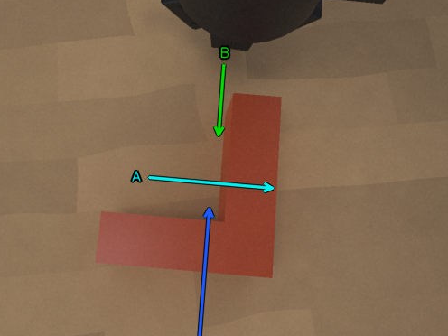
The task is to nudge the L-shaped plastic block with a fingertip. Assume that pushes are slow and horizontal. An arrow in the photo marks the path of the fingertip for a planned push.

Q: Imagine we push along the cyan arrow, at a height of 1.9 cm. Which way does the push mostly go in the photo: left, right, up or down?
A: right

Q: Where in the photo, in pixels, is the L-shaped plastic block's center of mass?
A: [212, 208]

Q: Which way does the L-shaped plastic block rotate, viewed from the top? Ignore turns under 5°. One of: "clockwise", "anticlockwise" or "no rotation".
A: clockwise
